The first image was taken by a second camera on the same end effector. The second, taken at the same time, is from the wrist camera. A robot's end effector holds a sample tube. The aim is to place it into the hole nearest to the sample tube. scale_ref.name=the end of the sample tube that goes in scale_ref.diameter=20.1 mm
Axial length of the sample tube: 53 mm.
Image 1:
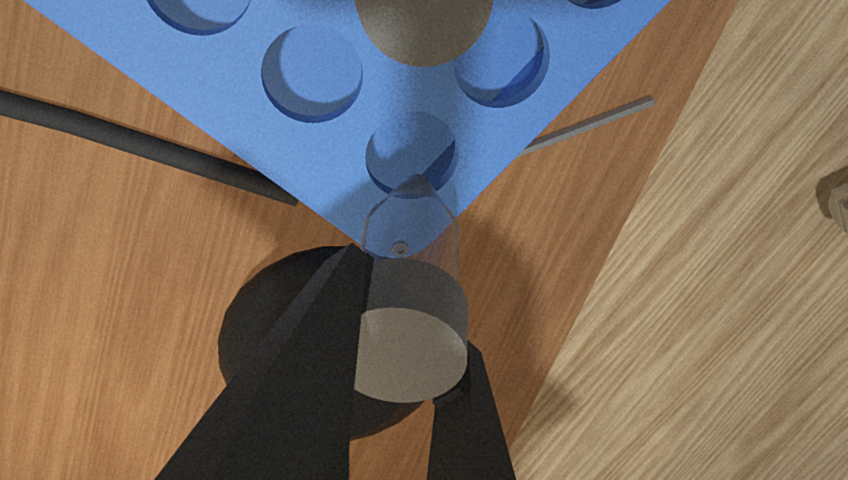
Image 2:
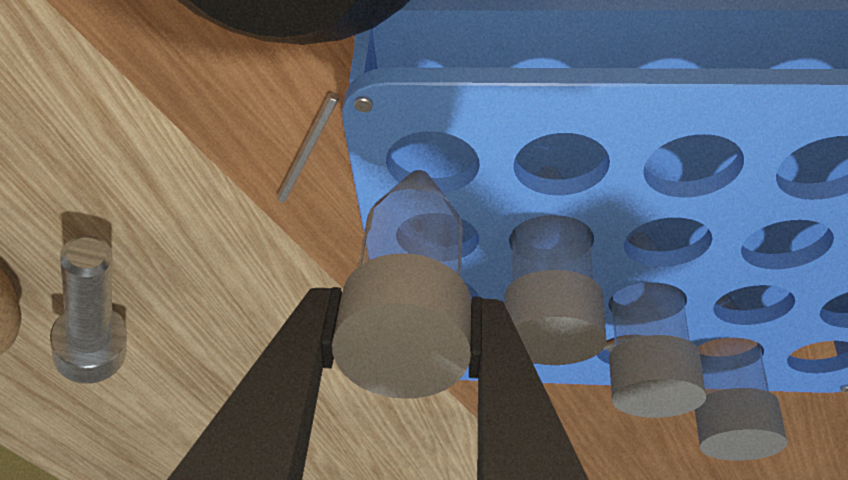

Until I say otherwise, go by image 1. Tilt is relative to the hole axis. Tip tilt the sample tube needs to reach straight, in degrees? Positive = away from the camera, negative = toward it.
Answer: +7°
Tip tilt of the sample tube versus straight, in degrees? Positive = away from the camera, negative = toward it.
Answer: -7°
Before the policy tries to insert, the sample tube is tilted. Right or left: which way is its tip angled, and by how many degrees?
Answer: Right, 14 degrees
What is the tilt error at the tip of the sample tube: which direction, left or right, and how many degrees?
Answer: Right, 14°
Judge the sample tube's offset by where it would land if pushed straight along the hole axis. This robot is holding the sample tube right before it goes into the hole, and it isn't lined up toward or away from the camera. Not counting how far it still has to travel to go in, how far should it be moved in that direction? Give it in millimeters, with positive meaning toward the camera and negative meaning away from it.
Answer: +4 mm
